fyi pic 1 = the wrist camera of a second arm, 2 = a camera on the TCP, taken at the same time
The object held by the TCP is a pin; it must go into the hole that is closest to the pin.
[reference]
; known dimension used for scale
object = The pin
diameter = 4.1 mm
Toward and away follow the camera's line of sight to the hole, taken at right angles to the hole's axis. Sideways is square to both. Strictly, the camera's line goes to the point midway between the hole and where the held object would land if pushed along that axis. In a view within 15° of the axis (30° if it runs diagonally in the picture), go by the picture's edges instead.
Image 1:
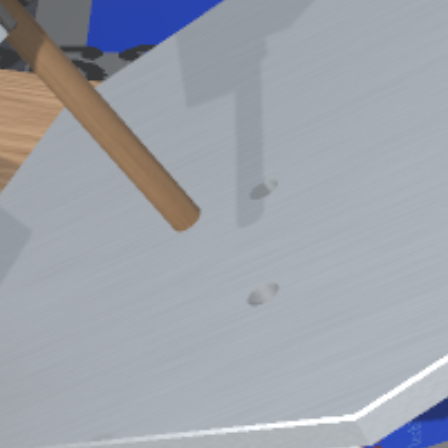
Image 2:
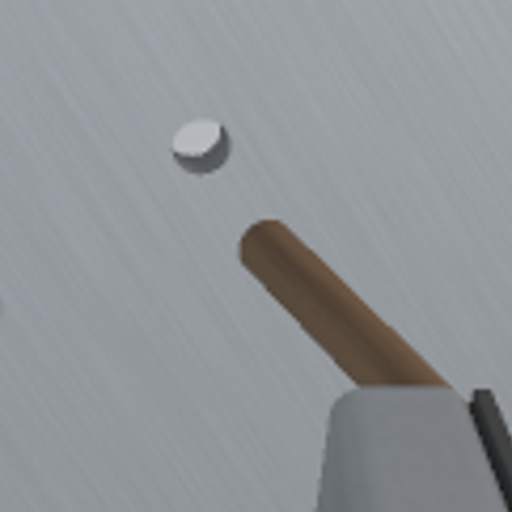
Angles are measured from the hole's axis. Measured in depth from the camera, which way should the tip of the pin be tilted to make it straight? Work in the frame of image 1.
Toward the camera
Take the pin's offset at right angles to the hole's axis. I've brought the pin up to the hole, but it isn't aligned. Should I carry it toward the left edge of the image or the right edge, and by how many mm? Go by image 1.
The right edge, 3.0 mm
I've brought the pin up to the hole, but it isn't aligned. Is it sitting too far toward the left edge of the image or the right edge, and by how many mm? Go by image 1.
The left edge, 3.0 mm
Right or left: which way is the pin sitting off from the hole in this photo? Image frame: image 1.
left
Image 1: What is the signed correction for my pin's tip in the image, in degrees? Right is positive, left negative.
-8°
